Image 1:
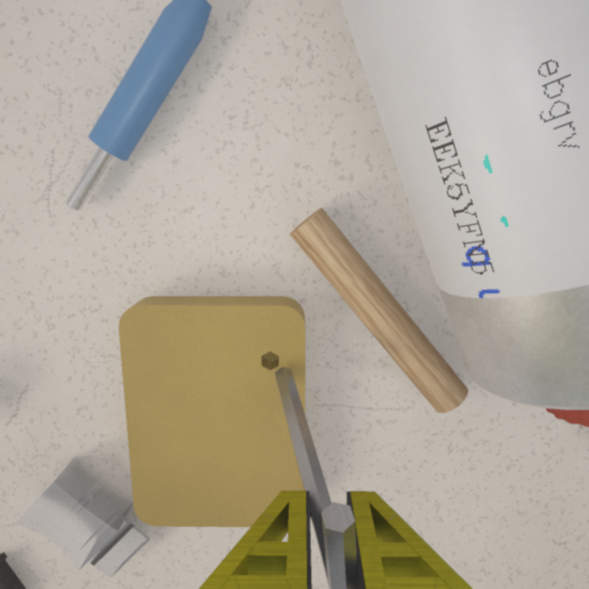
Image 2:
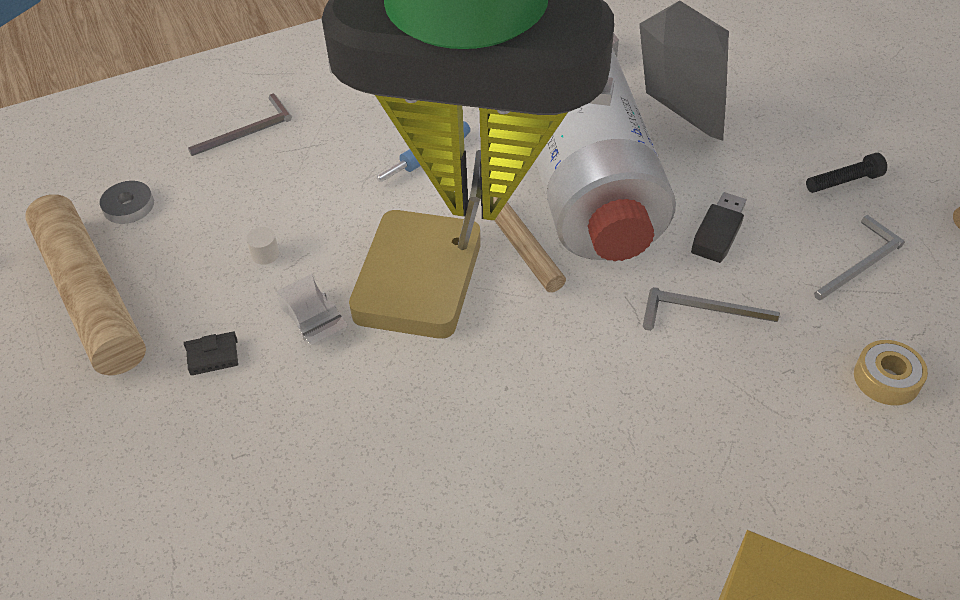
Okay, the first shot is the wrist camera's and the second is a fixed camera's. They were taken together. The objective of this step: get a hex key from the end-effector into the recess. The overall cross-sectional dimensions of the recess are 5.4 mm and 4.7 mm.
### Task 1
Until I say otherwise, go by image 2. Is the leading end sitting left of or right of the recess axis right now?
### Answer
right
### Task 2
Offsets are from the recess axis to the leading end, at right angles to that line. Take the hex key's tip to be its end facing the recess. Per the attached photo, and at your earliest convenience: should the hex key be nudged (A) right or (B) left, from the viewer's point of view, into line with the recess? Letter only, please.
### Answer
B
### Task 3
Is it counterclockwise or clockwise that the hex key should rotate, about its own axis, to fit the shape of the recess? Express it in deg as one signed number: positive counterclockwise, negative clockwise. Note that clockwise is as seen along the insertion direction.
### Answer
-7
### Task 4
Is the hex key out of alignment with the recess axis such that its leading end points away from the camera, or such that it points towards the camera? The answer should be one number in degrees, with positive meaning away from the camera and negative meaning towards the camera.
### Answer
21
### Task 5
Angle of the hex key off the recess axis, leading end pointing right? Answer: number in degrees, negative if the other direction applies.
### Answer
-7
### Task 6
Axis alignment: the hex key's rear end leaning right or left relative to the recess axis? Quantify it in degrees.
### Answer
right, 7°
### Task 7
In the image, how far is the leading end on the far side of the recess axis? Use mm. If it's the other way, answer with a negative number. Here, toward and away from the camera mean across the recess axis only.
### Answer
-4
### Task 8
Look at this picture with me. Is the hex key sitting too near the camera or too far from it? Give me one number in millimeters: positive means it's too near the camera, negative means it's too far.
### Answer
+4 mm
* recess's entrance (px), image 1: (270, 360)
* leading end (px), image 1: (283, 373)
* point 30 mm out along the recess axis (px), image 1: (260, 413)
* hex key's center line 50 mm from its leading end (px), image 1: (333, 554)
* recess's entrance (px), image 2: (456, 241)
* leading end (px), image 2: (462, 245)
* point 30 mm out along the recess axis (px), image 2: (453, 195)
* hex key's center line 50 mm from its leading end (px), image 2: (474, 200)
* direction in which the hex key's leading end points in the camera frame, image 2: [-0.12, 0.33, 0.93]
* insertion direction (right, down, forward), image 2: [0.02, 0.64, 0.77]
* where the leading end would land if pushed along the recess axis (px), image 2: (462, 247)
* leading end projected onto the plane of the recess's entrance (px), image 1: (283, 372)
